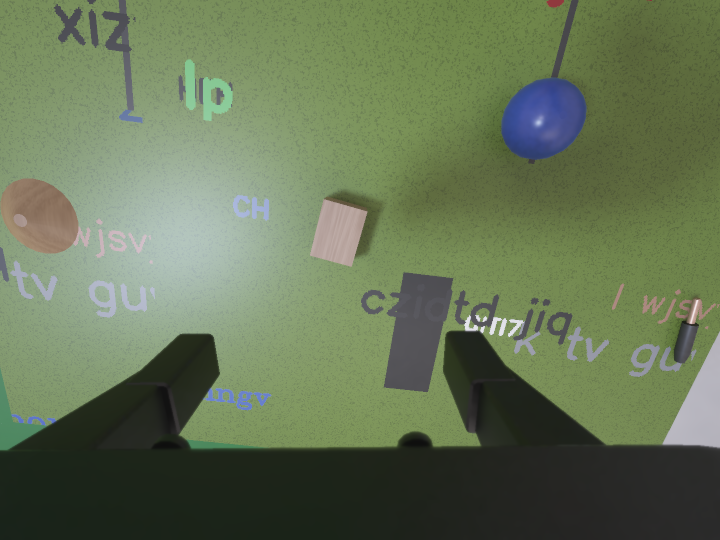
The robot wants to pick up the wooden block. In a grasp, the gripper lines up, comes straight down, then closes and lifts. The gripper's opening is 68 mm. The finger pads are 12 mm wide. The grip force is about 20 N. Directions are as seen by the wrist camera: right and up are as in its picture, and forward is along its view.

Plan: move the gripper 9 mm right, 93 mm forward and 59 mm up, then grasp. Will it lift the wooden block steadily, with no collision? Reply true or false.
true

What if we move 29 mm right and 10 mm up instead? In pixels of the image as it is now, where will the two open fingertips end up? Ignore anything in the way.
(313, 321) and (540, 318)

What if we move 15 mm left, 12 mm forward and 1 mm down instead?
(187, 349) and (389, 346)

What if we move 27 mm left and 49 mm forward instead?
(204, 326) and (355, 325)

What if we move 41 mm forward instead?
(259, 330) and (419, 328)
